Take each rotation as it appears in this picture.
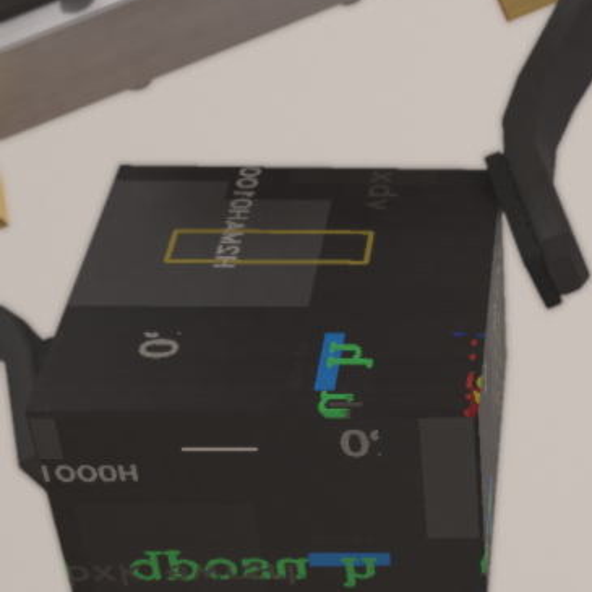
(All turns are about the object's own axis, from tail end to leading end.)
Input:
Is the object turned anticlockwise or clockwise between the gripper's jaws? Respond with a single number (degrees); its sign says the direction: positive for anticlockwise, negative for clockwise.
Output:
-19
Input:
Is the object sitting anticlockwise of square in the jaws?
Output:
no
